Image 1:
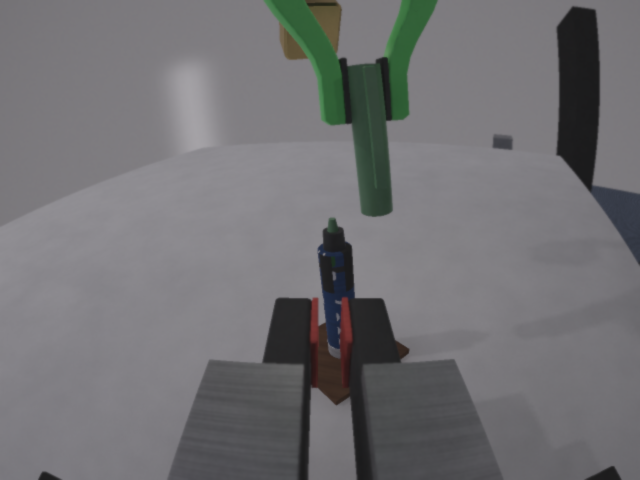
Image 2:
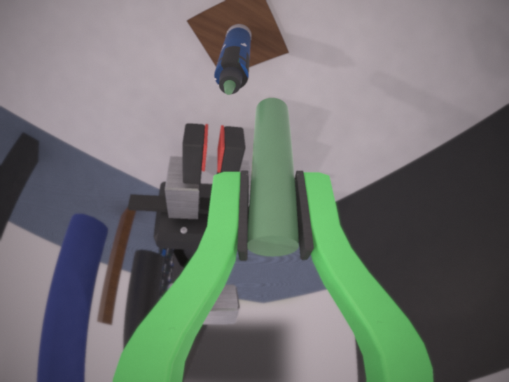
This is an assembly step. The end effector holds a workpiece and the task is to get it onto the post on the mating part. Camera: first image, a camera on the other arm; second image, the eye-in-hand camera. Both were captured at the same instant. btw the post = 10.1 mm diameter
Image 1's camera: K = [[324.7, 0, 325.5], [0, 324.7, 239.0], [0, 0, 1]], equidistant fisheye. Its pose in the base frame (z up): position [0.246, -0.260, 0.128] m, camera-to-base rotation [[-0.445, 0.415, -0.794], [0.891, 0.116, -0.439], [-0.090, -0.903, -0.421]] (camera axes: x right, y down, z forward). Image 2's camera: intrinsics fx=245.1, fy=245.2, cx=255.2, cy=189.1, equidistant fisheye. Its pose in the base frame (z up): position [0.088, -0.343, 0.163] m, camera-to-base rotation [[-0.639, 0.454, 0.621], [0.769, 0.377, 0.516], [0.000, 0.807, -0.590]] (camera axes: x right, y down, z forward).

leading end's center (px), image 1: (376, 210)
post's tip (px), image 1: (332, 218)
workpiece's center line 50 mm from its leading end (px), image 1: (364, 85)
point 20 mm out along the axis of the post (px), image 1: (327, 172)
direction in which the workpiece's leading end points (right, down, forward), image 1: [0.13, 0.90, 0.42]
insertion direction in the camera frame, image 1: [0.09, 0.90, 0.42]
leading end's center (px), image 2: (272, 110)
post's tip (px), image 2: (228, 91)
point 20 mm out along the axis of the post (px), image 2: (223, 122)
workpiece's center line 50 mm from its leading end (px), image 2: (272, 220)
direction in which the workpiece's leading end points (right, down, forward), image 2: [0.04, -0.80, 0.60]
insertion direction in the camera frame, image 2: [0.00, -0.81, 0.59]
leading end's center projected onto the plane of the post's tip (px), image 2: (271, 106)
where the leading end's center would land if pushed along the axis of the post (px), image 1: (377, 217)
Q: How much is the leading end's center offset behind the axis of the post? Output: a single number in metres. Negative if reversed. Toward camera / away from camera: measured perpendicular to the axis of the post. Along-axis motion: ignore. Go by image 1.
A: -0.0022
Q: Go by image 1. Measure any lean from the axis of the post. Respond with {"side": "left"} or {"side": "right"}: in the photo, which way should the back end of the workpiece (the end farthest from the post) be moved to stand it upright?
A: {"side": "right"}
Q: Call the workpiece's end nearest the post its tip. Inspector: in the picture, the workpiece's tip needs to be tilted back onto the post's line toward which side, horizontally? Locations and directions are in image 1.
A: Left
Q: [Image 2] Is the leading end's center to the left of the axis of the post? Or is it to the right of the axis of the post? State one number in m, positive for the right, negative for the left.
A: 0.0176
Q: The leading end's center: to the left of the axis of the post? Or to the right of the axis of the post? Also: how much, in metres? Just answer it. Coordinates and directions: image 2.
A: right, 0.0176 m
